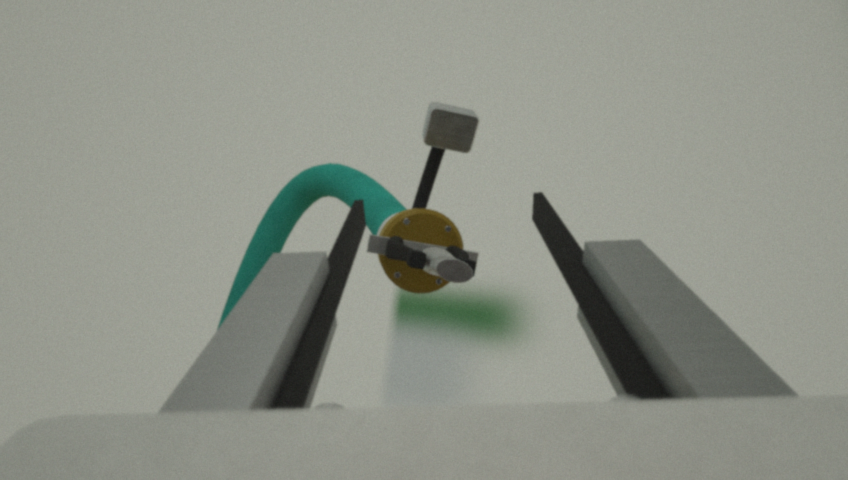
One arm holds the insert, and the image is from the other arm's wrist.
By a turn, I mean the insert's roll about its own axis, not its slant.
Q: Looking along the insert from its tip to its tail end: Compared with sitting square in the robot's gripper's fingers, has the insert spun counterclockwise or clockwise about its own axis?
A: Clockwise
